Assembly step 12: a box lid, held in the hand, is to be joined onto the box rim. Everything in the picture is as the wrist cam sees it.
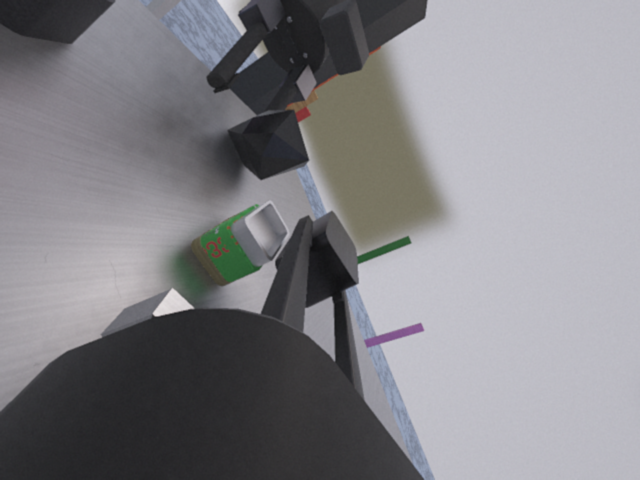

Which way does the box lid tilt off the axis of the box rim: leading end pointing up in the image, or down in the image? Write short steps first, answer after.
Leading end at (300, 266)
30 mm back along its center line: (339, 245)
If it were straight, that would be at (341, 248)
The difference has a component of 4.4 px up in the image
At about 1.6 px/mm, that's 4.4 / 1.6 = 2.8 mm
Its tail end leans asin(2.8 / 30) = 5° that way, so its leading end points down in the image
Final answer: down

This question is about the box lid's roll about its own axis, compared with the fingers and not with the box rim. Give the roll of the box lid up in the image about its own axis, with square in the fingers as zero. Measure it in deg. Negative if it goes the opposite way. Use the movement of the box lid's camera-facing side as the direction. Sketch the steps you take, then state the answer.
Across its leading end, its midline runs from (284, 244) to (314, 286)
Square in the fingers, that would run from (283, 247) to (314, 283)
So it's rolled about 12° up in the image
Final answer: 12

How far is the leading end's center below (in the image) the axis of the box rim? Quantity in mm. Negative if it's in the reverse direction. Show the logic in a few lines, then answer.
Leading end at (300, 266), box rim at (270, 227)
Gap along the axis ≈ 8.4 mm
Pushed straight on, it lands at (289, 270)
Its miss has a component of 47.1 px down in the image
Scale that way ≈ 1.49 px/mm
Offset = 47.1 / 1.49 = 31.6 mm
Final answer: 31.6

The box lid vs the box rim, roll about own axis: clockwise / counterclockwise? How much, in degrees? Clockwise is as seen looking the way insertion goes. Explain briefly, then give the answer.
Across its leading end, its midline runs from (284, 244) to (314, 286)
Matched to the box rim, that would run from (284, 245) to (314, 286)
So it's rolled about 1° clockwise
Final answer: 1° clockwise
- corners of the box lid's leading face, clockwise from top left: (294, 230), (319, 267), (307, 313), (271, 264)
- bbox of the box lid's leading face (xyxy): [271, 230, 319, 313]
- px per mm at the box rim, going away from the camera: 0.6
